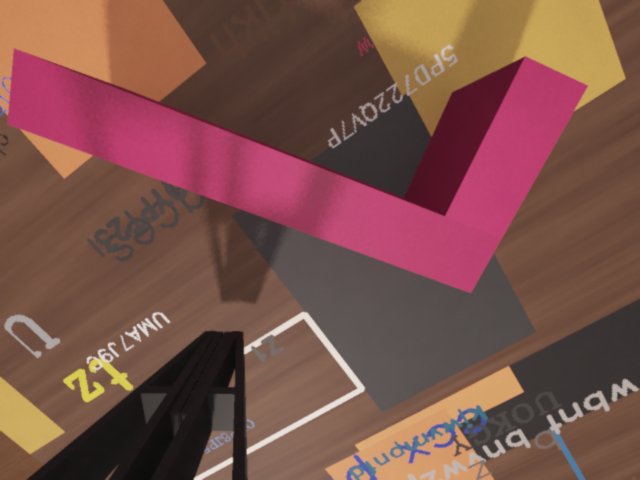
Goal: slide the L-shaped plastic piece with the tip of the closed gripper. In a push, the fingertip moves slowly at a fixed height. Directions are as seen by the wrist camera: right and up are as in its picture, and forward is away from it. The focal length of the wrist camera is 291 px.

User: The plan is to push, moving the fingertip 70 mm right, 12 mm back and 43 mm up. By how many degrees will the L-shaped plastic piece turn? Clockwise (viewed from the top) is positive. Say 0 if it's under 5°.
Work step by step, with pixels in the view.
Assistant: The push goes from (225, 342) to (439, 216).
In the view, it goes mostly right.
The center of mass is at (324, 173).
The push's line passes below the center of mass.
Pushing right, below the center of mass, turns it counterclockwise.
Answer: -16

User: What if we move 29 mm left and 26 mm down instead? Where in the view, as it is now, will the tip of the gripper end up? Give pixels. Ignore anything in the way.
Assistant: (144, 415)
